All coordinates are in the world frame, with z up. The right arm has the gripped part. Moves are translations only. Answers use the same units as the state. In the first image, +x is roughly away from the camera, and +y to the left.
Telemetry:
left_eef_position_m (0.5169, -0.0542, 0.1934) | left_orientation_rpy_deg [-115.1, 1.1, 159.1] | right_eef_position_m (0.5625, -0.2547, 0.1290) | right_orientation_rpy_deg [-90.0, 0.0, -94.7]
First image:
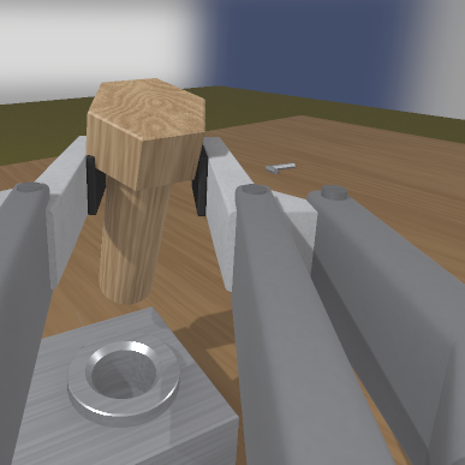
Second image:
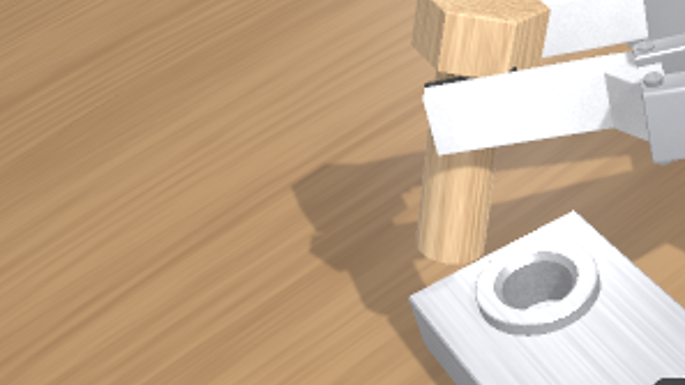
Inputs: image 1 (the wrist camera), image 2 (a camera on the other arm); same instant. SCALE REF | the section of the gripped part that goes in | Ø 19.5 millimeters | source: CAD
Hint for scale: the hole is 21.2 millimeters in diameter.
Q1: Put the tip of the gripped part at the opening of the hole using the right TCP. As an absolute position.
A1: (0.5415, -0.2538, 0.1102)
